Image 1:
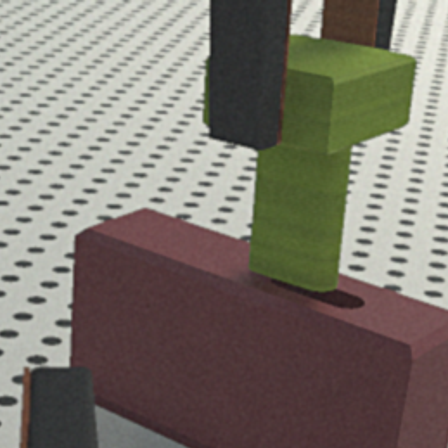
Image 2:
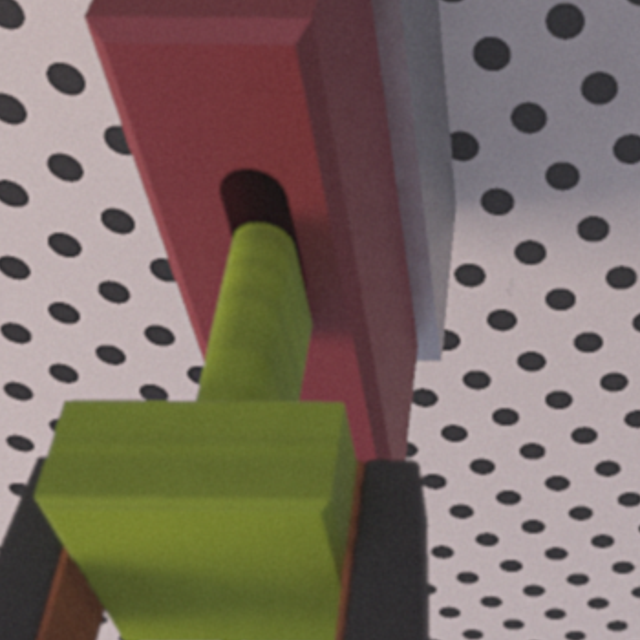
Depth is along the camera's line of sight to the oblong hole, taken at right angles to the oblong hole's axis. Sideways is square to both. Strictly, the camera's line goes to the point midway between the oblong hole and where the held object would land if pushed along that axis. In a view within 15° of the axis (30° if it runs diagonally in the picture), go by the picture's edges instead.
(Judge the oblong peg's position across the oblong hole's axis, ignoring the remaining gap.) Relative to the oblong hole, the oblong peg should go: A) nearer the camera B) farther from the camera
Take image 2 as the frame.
A

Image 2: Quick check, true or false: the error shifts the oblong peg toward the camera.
False

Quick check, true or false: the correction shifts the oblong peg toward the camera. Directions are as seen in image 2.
True

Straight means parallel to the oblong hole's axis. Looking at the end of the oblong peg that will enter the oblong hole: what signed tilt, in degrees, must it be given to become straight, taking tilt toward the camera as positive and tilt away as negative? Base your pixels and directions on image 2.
-2°

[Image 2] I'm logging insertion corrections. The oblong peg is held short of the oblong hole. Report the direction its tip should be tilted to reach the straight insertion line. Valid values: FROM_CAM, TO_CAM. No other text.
FROM_CAM

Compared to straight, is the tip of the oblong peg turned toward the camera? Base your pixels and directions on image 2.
Yes

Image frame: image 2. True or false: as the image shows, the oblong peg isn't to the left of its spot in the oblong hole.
True

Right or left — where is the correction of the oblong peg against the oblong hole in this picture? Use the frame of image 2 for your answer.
Left

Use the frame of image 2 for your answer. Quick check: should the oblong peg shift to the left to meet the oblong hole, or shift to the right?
It should shift to the left.
